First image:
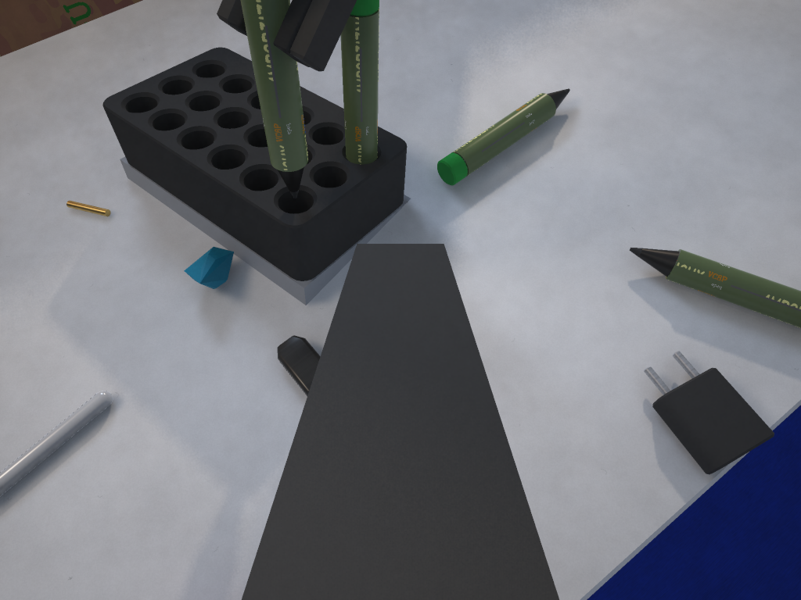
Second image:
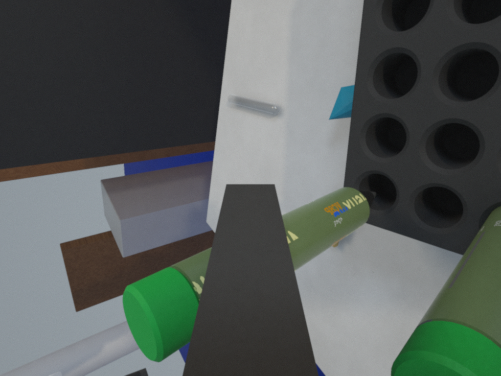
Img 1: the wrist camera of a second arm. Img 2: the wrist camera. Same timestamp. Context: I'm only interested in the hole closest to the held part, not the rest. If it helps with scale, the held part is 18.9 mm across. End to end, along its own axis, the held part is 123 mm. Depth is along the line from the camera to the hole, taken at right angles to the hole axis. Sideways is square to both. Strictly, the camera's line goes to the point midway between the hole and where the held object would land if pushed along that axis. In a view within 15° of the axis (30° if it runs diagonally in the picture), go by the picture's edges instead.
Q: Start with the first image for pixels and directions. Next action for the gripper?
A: It's lined up and straight, so slide it straight in.
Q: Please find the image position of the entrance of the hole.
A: (295, 198)
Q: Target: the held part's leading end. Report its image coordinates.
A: (295, 197)
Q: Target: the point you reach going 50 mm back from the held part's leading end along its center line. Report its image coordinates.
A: (282, 116)
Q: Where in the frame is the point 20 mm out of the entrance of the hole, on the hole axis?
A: (291, 169)
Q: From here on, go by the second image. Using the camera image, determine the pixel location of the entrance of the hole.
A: (375, 193)
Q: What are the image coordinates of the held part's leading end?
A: (374, 193)
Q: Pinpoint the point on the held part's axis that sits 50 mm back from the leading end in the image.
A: (317, 225)
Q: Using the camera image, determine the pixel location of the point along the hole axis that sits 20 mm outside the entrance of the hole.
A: (355, 204)
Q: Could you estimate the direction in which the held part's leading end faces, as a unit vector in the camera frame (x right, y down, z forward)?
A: [0.71, -0.24, 0.66]
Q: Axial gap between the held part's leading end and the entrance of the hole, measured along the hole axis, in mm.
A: 1.1 mm
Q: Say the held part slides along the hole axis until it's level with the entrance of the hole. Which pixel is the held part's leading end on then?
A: (375, 193)
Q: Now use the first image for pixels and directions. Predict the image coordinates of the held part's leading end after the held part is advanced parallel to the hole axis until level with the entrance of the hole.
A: (295, 198)
